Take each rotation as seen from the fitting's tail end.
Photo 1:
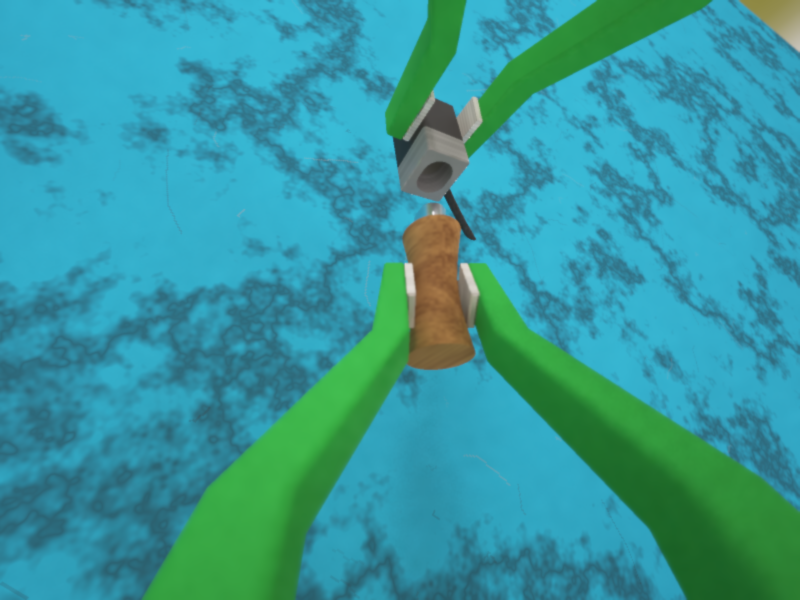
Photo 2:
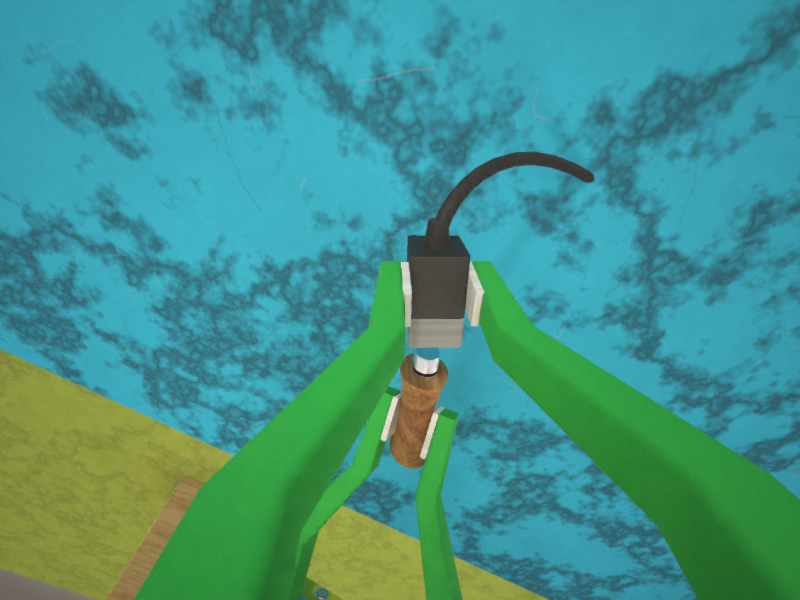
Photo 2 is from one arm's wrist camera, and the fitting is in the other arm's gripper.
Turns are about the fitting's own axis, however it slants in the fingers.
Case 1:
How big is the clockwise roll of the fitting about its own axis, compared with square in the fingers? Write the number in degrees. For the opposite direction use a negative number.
+26

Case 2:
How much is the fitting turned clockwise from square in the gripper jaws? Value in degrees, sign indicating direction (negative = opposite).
+26

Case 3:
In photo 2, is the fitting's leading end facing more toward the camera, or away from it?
Toward
